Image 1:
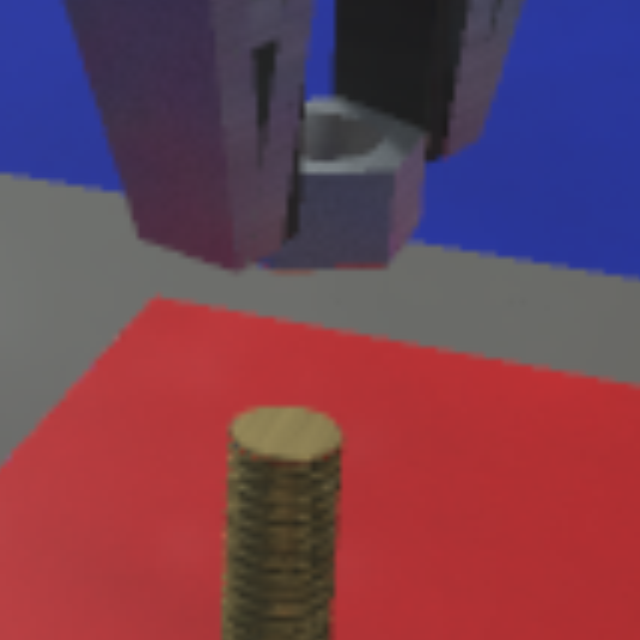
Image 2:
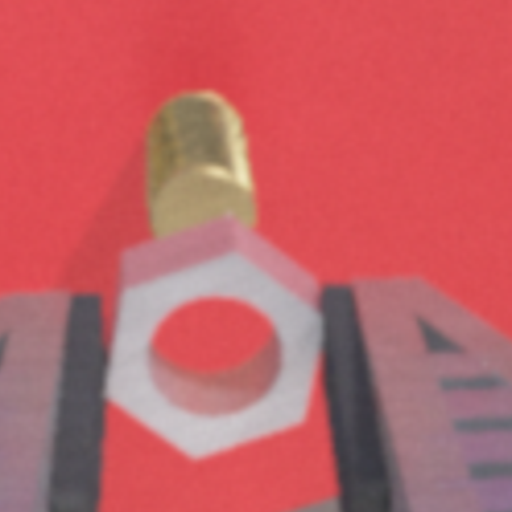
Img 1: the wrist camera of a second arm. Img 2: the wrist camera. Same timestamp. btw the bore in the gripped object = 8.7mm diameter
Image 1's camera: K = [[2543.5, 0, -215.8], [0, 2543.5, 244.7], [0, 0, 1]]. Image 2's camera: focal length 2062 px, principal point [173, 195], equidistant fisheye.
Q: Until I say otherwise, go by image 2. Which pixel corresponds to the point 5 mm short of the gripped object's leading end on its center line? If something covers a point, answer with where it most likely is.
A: [213, 345]

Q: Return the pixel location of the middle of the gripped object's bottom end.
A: [209, 313]

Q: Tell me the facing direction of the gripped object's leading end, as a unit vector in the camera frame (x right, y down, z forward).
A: [-0.04, -0.36, 0.93]

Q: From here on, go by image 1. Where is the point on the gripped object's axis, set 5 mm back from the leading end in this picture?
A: [311, 161]

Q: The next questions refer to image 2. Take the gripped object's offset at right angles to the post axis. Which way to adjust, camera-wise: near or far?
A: Near.

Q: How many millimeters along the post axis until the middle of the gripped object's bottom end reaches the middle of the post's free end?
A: 15.2 mm

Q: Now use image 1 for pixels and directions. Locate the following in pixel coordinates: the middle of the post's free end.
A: [285, 430]

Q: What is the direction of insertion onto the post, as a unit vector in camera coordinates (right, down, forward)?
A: [0.04, 0.91, 0.41]

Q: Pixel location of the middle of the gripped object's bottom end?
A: [307, 231]

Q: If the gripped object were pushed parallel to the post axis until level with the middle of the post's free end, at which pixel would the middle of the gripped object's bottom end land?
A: [296, 434]

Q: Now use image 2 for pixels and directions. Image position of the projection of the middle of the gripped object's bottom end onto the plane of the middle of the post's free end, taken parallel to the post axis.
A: [202, 229]

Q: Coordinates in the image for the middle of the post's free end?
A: [201, 217]

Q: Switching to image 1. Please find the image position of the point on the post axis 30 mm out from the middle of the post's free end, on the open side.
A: [306, 15]
